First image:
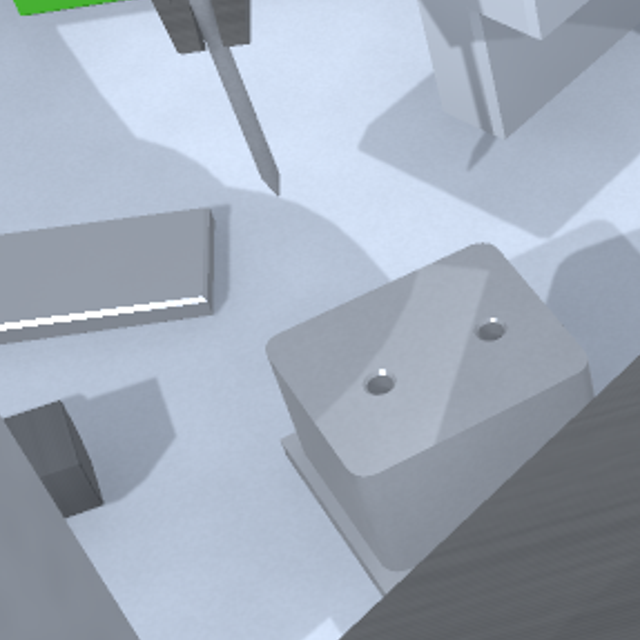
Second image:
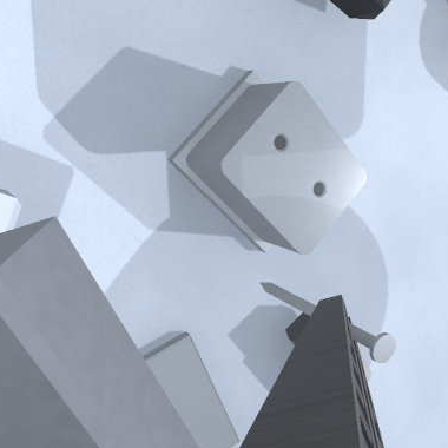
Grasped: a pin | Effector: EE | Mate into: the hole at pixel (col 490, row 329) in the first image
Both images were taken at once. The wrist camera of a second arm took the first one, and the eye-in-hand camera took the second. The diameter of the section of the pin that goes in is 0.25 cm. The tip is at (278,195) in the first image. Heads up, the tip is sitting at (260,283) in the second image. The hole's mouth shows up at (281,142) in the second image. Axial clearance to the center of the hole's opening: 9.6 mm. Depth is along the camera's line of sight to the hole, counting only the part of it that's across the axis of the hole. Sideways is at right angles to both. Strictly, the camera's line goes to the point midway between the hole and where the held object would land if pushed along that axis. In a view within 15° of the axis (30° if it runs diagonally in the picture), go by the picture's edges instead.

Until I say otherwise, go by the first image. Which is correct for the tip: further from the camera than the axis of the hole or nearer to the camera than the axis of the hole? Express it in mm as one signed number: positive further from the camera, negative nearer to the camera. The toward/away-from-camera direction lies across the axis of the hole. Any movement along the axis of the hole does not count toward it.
+25.7
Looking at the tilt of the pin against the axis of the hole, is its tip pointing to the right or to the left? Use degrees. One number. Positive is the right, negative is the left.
+2
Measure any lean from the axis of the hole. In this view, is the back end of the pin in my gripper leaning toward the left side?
Yes
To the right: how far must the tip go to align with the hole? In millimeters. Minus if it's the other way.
+22.3
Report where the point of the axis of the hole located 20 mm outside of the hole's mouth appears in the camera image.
(465,222)
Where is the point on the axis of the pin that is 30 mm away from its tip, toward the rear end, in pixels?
(207,19)
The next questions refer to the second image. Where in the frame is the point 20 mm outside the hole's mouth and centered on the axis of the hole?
(328,146)
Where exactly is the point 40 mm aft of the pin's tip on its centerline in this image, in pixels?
(370,341)
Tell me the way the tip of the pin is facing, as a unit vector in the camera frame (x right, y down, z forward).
[-0.61, -0.27, 0.74]
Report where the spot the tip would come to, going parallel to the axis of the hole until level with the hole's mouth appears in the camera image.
(242,274)
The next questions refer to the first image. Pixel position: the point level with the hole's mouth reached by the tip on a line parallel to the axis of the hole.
(295,245)
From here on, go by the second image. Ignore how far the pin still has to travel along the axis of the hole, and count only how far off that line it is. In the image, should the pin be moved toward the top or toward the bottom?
Top
